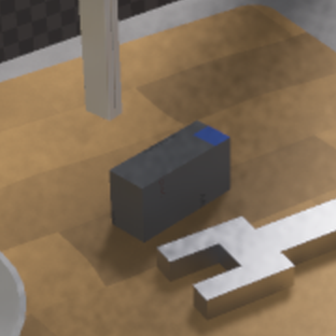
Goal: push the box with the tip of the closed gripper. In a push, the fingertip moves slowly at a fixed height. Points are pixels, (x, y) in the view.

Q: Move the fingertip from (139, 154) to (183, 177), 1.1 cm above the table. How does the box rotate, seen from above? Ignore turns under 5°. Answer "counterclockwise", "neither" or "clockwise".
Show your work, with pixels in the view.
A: In the view, it goes mostly right.
The center of mass is at (171, 180). Projected to the push's height, it's at (171, 189).
The push's line passes above the center of mass.
Pushing right, above the center of mass, turns it clockwise.
Answer: clockwise
